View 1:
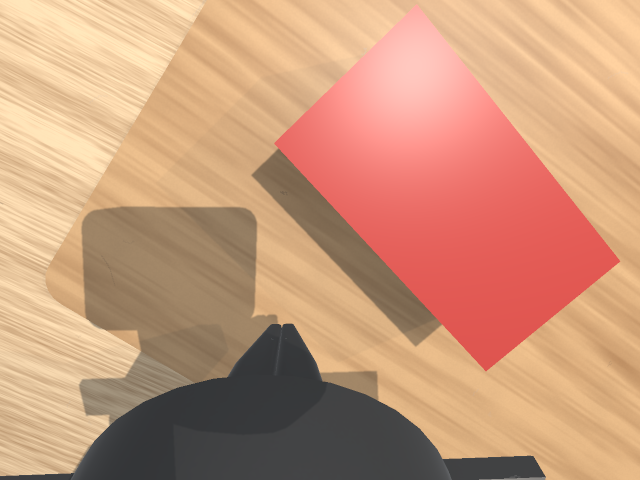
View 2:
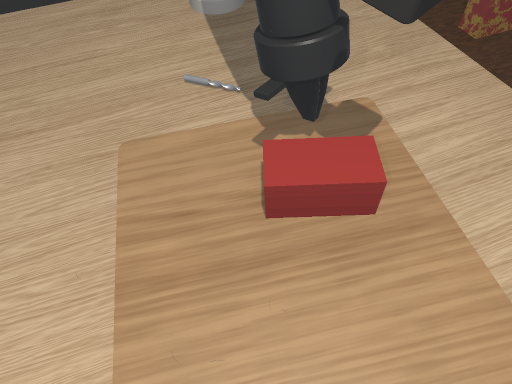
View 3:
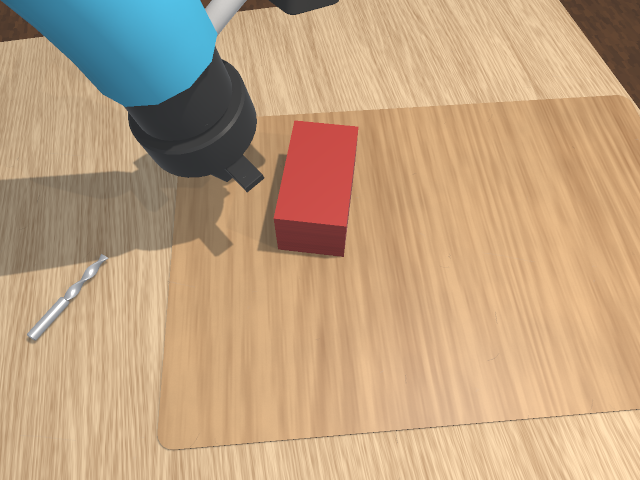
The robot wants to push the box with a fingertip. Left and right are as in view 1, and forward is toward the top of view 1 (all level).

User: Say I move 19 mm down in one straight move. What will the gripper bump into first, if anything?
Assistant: Nothing

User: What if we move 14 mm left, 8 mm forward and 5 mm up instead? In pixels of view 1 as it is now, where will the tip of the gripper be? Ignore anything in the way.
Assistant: (237, 324)
